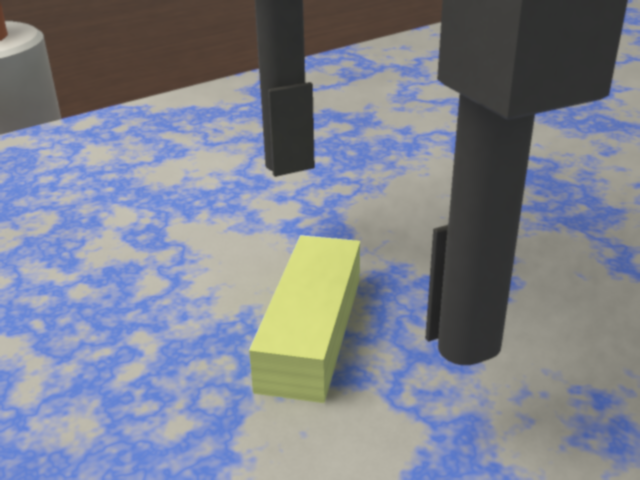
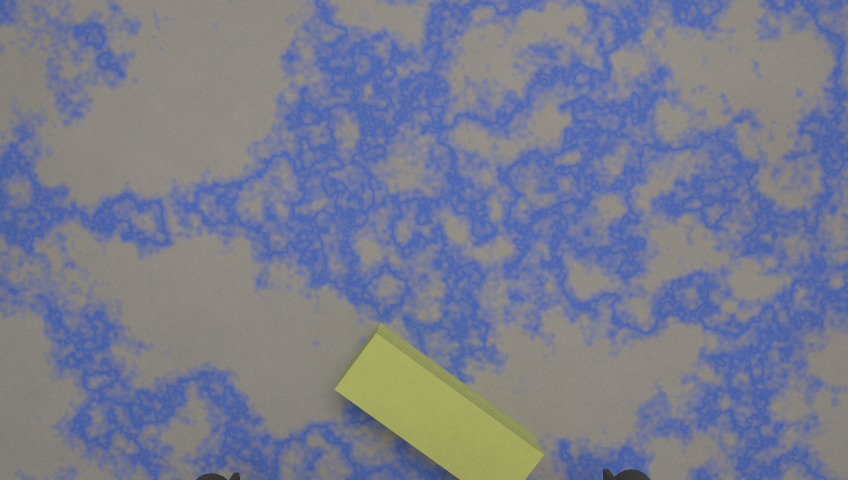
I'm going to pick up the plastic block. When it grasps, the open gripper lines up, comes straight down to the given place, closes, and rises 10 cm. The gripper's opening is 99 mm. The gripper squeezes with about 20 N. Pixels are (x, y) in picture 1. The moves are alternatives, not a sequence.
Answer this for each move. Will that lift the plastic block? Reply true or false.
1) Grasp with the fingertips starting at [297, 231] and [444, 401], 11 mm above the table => true
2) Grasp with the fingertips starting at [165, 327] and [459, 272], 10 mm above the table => true
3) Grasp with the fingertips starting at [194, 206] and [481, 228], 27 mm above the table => false
